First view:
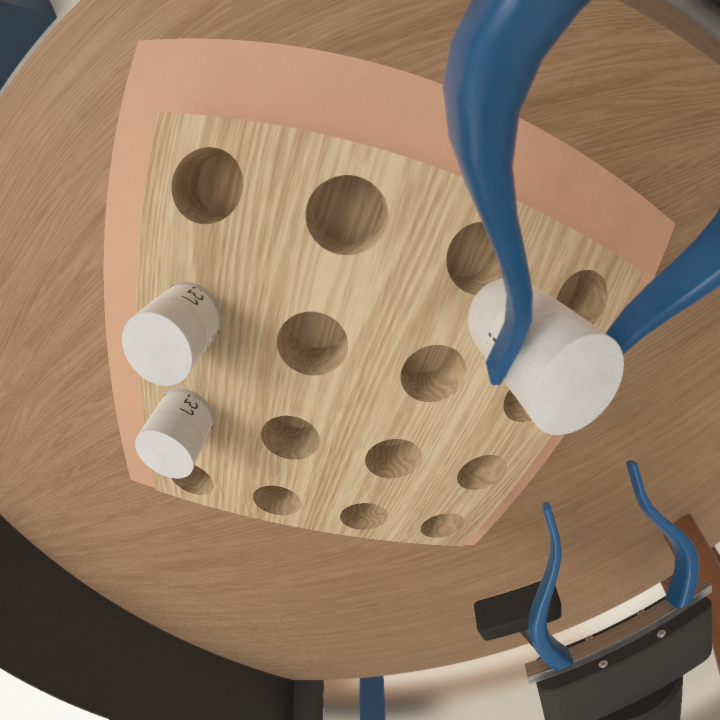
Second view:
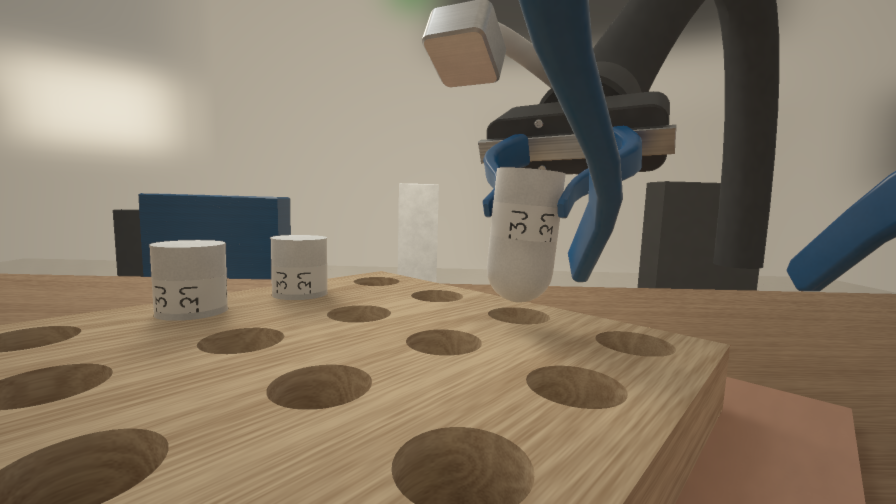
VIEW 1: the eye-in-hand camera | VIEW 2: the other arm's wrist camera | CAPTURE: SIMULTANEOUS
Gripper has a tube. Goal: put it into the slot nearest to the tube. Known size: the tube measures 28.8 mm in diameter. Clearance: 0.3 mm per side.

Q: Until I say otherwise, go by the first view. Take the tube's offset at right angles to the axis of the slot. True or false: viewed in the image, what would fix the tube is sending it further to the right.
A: False
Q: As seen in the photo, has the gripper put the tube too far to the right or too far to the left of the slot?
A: It has put it too far to the right.
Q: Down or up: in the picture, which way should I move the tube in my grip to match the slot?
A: up
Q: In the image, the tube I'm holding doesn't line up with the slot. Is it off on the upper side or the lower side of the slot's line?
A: lower
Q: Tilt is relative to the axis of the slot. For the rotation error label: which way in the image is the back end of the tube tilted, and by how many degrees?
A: Right, 3°
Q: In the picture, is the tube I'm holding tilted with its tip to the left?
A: Yes
